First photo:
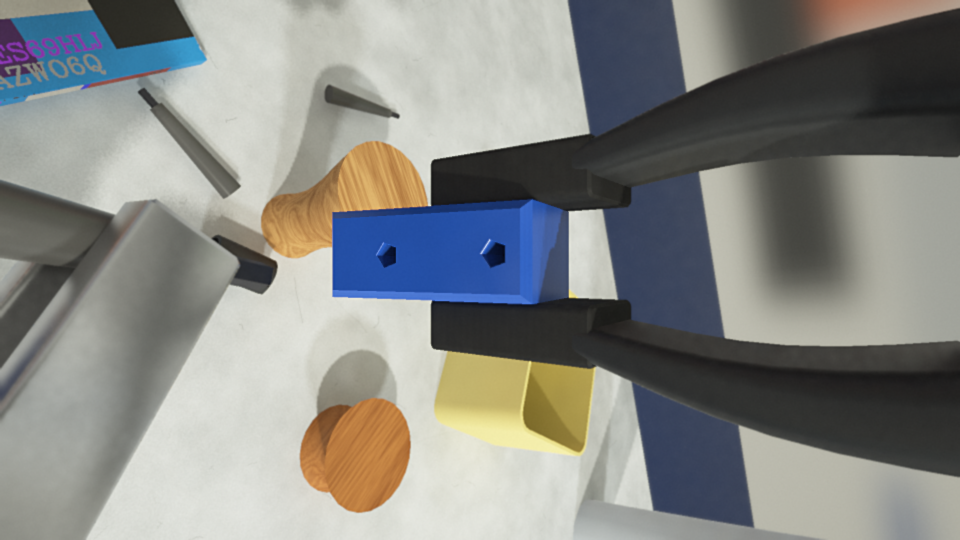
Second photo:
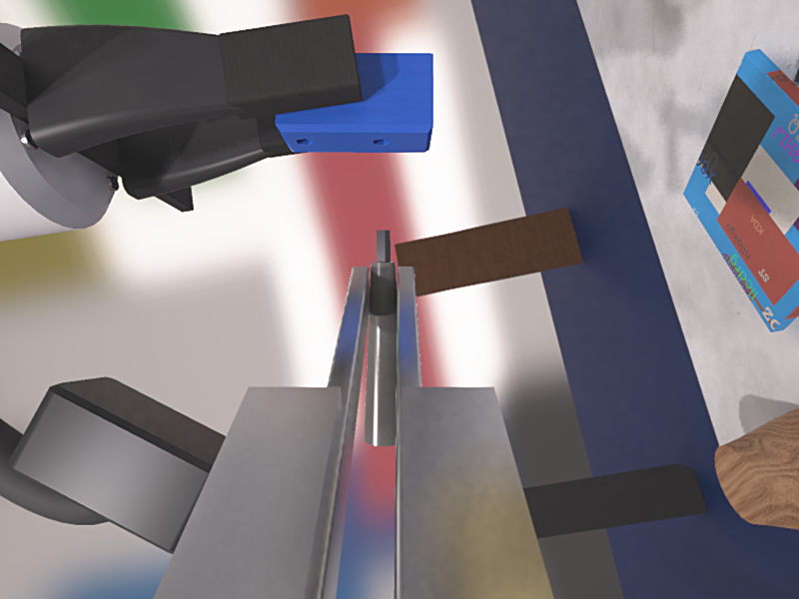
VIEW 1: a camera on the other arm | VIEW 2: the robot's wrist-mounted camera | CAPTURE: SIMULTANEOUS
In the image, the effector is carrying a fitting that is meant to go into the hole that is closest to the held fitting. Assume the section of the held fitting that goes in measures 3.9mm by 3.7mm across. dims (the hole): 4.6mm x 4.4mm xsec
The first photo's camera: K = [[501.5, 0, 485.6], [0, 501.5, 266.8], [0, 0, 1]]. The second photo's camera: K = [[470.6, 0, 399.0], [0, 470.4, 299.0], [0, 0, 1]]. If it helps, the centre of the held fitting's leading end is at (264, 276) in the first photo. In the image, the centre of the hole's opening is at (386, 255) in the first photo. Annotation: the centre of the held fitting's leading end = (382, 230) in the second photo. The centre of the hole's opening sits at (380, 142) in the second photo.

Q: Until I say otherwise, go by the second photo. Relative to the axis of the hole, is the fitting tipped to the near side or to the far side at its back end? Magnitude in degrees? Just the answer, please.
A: Far side, 11°
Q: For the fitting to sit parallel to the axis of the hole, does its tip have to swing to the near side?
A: No
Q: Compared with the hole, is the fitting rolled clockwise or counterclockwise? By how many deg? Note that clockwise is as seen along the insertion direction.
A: 0°
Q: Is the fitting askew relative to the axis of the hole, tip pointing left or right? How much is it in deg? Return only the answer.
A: Left, 1°
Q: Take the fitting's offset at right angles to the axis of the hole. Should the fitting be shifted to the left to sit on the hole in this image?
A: Yes
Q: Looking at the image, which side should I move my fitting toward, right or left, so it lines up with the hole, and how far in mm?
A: Left, 1 mm
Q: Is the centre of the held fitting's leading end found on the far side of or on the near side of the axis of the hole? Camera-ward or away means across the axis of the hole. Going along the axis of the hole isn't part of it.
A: Near side
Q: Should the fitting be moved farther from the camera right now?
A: Yes
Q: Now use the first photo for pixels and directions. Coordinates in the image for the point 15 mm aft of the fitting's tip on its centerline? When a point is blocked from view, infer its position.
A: (154, 252)
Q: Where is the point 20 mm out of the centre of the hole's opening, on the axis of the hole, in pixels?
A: (304, 252)
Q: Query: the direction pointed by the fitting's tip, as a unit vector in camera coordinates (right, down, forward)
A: [0.44, 0.19, 0.88]
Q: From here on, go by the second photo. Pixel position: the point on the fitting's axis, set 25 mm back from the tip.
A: (383, 319)
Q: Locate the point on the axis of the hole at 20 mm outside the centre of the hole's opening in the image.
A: (380, 210)
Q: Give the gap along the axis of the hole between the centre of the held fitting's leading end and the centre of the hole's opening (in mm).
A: 26 mm
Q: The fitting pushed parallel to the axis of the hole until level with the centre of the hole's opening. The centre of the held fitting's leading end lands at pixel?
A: (383, 137)
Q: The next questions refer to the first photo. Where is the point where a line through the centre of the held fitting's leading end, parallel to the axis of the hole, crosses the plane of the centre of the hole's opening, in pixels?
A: (382, 274)
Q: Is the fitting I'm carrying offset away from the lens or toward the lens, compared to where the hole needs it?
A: It's offset away from the lens.
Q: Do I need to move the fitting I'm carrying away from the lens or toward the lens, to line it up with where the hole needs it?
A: I need to move it toward the lens.
